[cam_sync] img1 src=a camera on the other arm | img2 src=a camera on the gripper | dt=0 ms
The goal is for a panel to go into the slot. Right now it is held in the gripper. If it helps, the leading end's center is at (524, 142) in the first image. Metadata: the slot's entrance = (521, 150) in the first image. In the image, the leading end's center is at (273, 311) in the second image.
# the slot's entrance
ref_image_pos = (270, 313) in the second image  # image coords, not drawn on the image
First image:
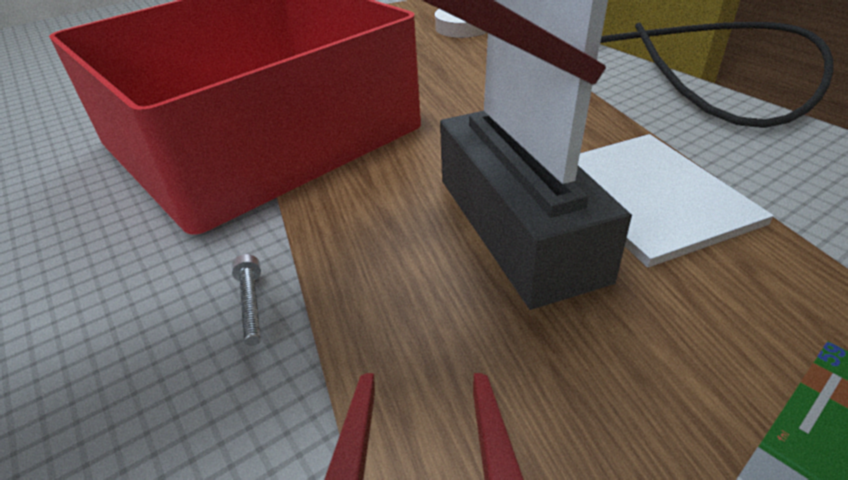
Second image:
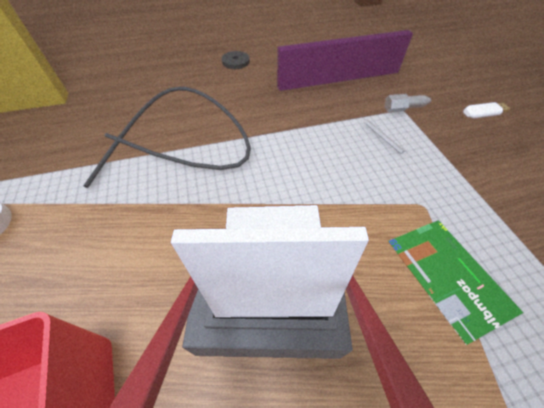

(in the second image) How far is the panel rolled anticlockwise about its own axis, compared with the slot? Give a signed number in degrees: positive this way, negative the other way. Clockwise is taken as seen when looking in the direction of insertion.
1
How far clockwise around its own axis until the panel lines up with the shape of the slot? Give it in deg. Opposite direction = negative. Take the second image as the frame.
1
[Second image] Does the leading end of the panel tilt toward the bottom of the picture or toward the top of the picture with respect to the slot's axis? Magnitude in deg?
Down, 3 degrees
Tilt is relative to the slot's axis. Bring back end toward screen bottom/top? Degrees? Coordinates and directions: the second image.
Toward screen bottom, 3°
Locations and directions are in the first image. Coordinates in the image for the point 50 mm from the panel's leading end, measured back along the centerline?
(538, 9)
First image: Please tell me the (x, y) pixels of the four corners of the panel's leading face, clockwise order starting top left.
(483, 111), (494, 109), (575, 181), (562, 184)
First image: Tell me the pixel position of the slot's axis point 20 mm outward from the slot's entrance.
(525, 104)
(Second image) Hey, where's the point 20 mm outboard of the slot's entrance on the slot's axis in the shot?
(270, 303)
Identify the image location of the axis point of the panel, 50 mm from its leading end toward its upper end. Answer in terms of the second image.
(271, 273)
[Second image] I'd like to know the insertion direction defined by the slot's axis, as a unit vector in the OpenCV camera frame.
[0.00, 0.59, 0.81]
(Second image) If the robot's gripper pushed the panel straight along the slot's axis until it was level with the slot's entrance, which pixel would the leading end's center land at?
(273, 314)
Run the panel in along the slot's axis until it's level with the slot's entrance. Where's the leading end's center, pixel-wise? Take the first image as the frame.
(523, 152)
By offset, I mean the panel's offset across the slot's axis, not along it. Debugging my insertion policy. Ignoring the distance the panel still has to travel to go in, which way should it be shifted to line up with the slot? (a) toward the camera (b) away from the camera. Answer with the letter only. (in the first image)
b
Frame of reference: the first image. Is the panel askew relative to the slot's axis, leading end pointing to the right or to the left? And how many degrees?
Left, 2 degrees
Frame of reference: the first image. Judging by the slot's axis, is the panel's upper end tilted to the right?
Yes
